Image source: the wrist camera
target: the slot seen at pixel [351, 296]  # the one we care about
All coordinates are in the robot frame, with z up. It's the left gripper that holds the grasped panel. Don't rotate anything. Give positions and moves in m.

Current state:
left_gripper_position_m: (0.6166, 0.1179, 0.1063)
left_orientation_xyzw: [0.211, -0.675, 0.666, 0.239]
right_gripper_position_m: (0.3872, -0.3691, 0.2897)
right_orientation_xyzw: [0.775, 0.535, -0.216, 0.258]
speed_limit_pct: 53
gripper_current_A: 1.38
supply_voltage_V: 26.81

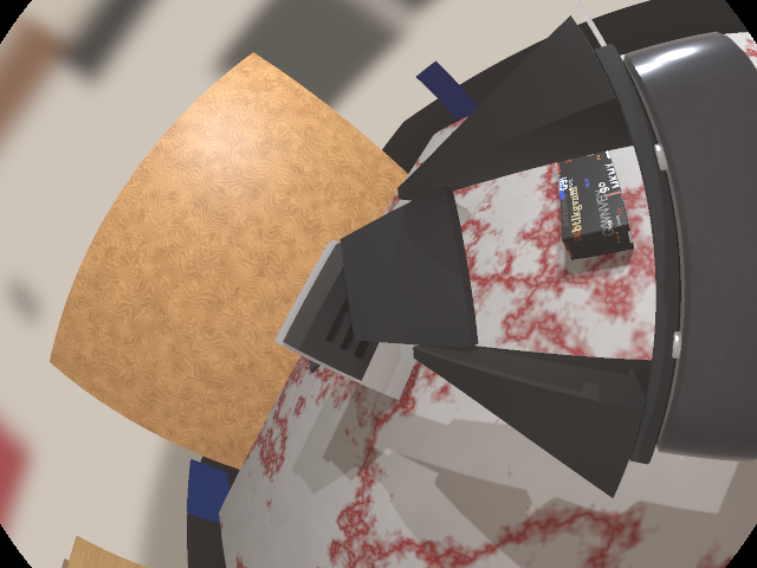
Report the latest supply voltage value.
26.81 V
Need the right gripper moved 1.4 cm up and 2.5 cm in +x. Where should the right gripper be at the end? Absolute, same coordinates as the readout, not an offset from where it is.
(0.4122, -0.3691, 0.3037)
